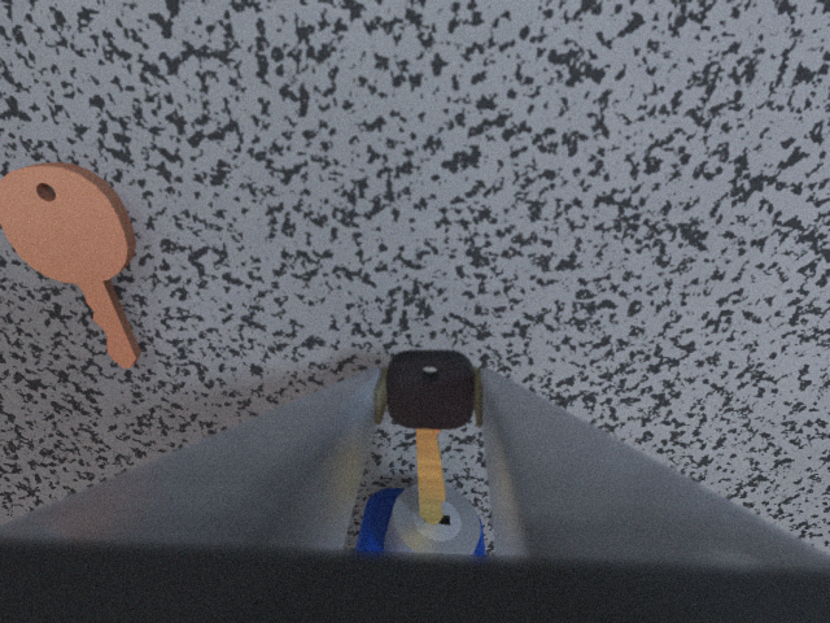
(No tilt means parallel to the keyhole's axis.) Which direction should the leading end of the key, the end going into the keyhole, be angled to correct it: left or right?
left

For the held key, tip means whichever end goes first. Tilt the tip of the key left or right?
Left

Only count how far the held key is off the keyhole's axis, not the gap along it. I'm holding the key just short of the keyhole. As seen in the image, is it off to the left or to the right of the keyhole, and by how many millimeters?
To the left, 0.8 mm

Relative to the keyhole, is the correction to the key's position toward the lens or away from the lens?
Away from the lens

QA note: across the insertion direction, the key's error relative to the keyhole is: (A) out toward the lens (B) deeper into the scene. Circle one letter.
A

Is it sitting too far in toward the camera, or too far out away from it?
Too far in toward the camera
